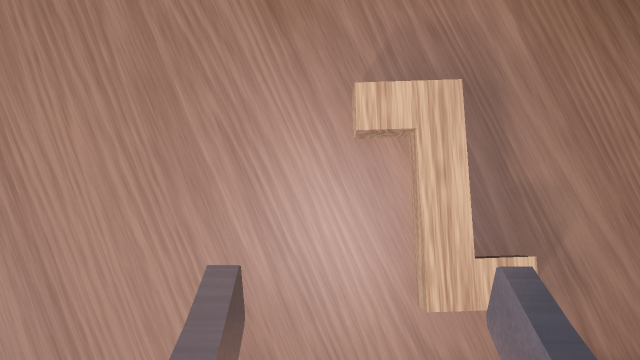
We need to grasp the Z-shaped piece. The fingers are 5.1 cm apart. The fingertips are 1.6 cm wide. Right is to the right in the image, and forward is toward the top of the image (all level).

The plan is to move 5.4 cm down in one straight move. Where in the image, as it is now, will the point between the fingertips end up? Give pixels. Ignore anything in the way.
(350, 273)

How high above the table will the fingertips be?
3.8 cm

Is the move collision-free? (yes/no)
yes

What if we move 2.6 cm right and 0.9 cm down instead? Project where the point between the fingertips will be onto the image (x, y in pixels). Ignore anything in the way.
(481, 286)

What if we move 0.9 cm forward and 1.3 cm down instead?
(361, 247)

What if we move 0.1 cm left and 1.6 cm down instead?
(355, 284)

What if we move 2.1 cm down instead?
(358, 282)

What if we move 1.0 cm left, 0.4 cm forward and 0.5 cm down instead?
(316, 269)

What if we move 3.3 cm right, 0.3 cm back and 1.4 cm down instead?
(503, 298)

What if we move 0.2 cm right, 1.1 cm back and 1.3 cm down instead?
(371, 334)
